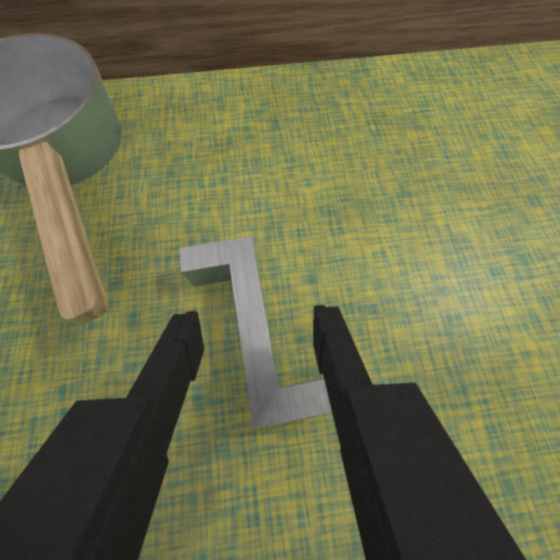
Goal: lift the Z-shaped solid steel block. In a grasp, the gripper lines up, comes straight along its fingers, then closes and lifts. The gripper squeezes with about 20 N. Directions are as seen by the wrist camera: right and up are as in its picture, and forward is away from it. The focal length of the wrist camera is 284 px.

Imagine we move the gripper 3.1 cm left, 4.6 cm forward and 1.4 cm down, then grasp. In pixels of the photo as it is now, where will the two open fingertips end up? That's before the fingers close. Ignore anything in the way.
[175, 339] and [260, 335]

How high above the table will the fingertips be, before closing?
2.2 cm

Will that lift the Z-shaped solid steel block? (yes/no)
no
